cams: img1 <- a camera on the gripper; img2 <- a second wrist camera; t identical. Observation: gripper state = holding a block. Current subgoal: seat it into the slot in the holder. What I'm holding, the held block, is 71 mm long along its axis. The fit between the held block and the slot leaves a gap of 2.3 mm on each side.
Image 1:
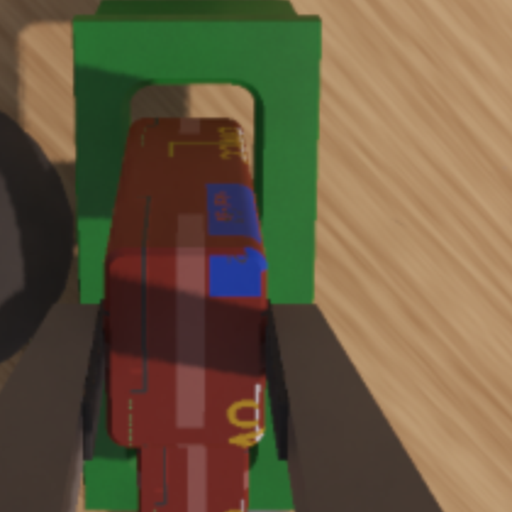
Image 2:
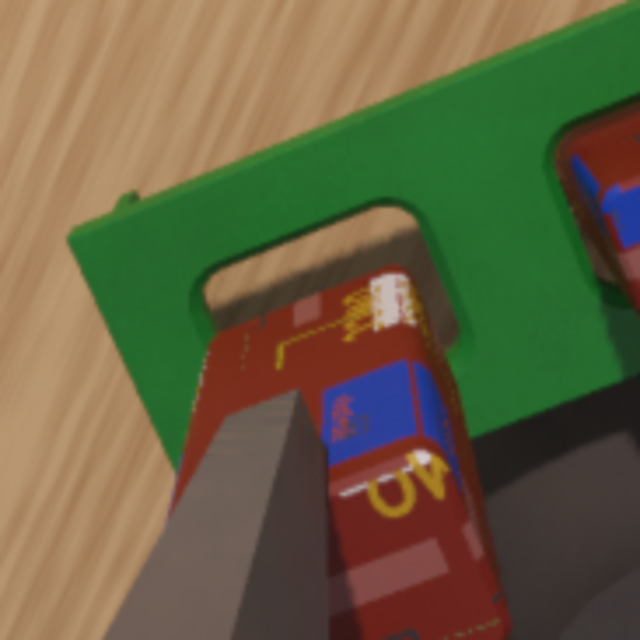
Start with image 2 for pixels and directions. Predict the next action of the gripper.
It's lined up and straight, so push it straight in.
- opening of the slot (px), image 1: (192, 166)
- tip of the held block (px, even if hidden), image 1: (185, 190)
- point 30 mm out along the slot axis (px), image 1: (193, 213)
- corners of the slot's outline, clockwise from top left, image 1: (128, 87), (256, 87), (253, 242), (130, 242)
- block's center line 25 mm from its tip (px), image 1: (185, 235)
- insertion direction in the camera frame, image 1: [0.00, -0.23, 0.97]
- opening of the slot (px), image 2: (332, 323)
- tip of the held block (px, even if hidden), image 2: (333, 369)
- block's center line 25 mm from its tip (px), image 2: (333, 434)
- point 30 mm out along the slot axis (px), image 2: (331, 390)
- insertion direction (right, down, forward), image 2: [0.00, -0.23, 0.97]
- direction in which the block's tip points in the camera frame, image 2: [0.00, -0.23, 0.97]
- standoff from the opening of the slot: 17 mm
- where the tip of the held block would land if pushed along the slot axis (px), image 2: (333, 332)
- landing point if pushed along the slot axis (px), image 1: (185, 164)
